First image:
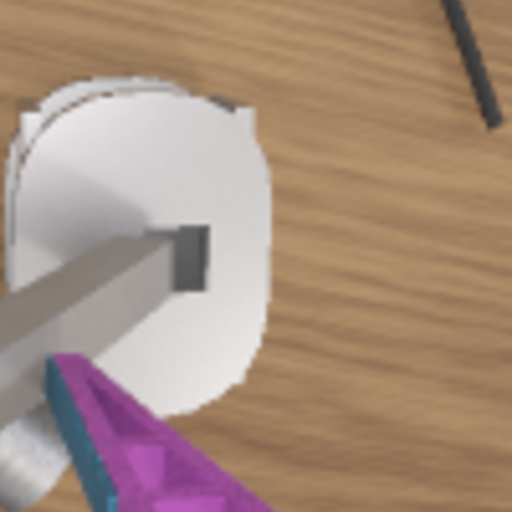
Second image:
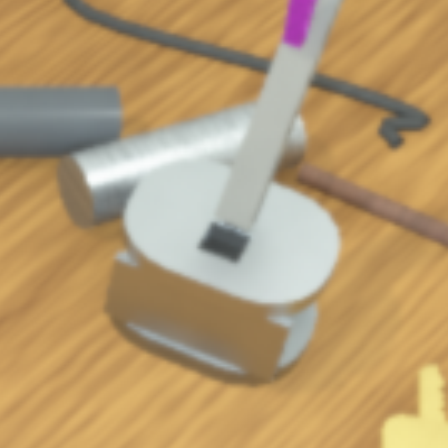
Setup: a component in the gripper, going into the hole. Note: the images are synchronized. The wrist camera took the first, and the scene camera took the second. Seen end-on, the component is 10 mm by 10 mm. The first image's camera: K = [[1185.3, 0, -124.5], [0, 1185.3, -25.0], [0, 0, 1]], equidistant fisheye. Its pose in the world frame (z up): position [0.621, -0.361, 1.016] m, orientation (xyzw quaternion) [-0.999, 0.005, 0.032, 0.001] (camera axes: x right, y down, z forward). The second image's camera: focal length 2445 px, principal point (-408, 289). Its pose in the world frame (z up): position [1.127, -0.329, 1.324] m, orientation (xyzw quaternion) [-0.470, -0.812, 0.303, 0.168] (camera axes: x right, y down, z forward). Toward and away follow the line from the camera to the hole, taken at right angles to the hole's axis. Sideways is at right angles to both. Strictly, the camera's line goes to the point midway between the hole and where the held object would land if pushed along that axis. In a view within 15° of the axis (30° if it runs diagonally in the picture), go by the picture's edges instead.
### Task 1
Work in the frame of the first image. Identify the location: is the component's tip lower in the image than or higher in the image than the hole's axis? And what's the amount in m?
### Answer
lower, 0.0001 m
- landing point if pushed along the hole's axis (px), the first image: (139, 261)
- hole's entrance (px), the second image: (224, 242)
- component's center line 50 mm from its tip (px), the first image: (24, 346)

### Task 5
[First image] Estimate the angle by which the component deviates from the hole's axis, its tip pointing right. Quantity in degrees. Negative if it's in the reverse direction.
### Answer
26.6

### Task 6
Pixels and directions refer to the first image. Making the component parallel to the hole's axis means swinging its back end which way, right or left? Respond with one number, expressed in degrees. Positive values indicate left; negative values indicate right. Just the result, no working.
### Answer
-26.6
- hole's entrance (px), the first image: (175, 260)
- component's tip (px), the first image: (142, 266)
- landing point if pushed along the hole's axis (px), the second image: (232, 227)
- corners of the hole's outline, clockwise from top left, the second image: (212, 221), (251, 236), (236, 263), (197, 248)
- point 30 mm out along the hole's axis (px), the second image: (245, 166)
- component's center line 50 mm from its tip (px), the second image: (300, 50)
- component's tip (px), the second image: (234, 218)
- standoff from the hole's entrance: 0.0036 m

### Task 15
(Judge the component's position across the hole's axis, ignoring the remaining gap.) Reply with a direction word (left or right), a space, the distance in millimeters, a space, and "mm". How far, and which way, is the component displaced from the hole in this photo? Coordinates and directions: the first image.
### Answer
left 6.2 mm

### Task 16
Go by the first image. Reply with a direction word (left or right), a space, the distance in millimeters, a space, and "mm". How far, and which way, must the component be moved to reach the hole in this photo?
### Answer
right 6.2 mm
